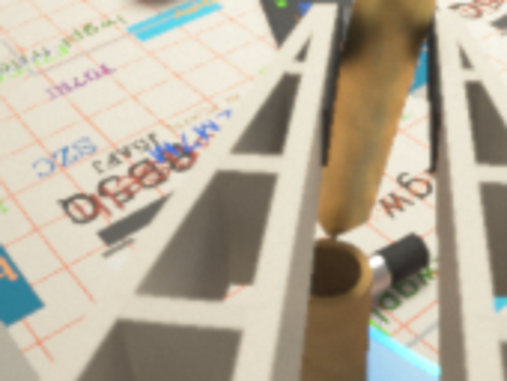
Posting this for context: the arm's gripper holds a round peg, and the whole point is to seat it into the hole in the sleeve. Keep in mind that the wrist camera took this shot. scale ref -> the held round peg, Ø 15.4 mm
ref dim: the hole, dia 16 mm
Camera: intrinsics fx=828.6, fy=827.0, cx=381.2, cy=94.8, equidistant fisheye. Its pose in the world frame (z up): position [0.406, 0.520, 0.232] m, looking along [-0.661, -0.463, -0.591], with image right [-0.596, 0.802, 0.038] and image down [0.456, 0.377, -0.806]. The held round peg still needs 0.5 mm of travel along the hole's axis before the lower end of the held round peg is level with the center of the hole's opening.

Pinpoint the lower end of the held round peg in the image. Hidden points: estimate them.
[332, 232]
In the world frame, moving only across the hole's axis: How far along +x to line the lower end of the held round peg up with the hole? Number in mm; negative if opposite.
10
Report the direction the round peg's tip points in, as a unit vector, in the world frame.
[0.11, -0.15, -0.98]
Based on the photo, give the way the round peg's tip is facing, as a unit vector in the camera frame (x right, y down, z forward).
[-0.22, 0.78, 0.58]
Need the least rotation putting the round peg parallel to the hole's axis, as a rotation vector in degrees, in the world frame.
[9, 6, 0]
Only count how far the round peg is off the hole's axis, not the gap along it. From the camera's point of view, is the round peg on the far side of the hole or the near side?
The far side
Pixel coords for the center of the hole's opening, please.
[326, 270]
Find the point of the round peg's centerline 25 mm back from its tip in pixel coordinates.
[353, 154]
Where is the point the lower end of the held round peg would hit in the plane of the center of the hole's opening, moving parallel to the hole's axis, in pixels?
[332, 233]
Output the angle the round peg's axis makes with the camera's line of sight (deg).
44
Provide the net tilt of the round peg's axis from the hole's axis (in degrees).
11
